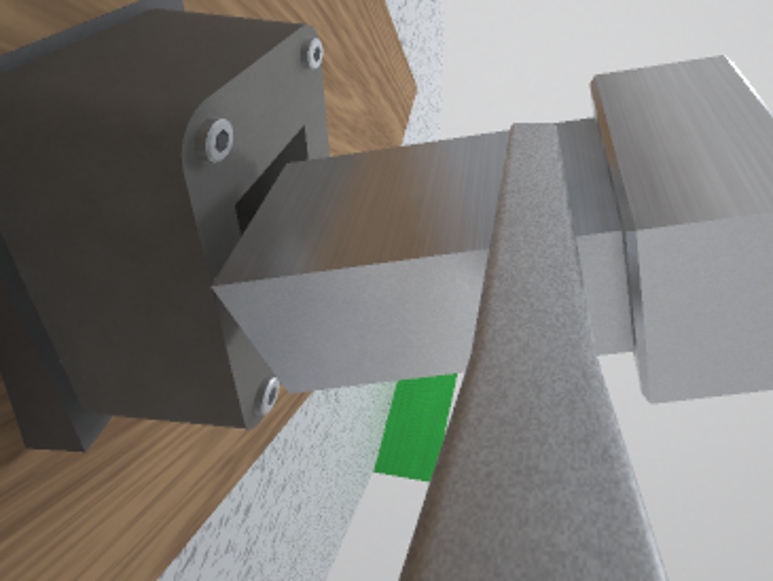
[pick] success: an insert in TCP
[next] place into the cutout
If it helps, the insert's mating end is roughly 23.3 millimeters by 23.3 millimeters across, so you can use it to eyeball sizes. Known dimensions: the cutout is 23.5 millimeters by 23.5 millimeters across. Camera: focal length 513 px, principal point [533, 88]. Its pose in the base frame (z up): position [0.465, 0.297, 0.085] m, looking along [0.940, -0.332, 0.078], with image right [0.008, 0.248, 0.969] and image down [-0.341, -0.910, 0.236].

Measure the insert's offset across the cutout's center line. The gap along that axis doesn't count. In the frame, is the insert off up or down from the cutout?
down
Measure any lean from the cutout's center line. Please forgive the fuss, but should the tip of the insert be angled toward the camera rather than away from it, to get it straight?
Yes
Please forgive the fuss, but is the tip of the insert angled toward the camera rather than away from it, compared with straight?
No
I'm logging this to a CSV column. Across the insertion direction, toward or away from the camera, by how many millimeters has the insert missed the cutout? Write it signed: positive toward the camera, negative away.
11.8
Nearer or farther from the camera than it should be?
nearer
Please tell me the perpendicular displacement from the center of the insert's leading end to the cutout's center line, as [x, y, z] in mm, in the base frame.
[14.6, -0.6, 0.3]
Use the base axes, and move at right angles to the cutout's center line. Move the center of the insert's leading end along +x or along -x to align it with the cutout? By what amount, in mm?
+x, 14.6 mm
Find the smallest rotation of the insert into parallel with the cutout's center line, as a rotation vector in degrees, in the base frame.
[15, -1, 0]
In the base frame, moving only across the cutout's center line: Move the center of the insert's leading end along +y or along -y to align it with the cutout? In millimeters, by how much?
-y, 0.6 mm
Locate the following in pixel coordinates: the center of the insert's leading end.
[287, 272]
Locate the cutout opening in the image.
[282, 214]
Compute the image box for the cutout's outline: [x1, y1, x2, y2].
[234, 124, 315, 316]
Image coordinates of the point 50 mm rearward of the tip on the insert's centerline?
[619, 226]
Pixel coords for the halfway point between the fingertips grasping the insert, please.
[533, 220]
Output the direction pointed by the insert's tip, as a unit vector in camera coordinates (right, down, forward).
[-0.99, 0.15, 0.06]
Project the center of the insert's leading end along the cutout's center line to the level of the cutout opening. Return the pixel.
[234, 266]
